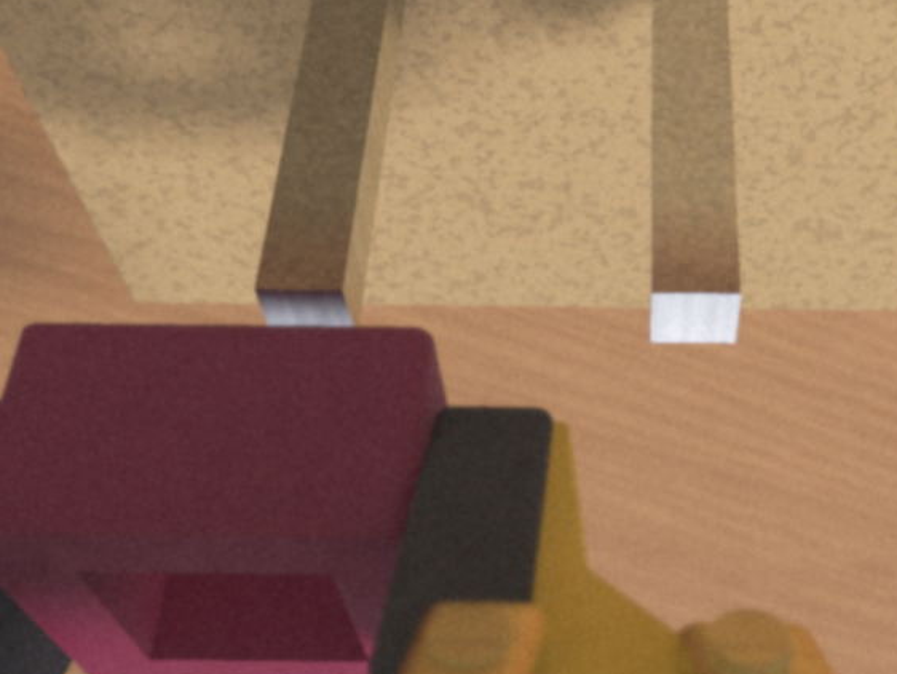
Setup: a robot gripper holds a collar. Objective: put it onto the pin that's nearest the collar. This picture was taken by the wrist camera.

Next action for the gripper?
It's lined up and straight, so slide it straight on.
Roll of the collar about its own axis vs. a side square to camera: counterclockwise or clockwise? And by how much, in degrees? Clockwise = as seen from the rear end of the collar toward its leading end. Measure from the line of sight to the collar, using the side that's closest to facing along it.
counterclockwise, 17°
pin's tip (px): (306, 314)
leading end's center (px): (268, 423)
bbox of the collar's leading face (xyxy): [16, 319, 470, 506]
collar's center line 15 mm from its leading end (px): (236, 601)
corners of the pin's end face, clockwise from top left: (254, 289), (342, 290), (357, 338), (272, 337)
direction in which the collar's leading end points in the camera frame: [0.01, -0.83, 0.56]
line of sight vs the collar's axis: 62°
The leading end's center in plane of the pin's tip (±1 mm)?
no
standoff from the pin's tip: 10.3 mm
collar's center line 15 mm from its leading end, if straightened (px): (236, 601)
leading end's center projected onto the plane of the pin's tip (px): (288, 316)
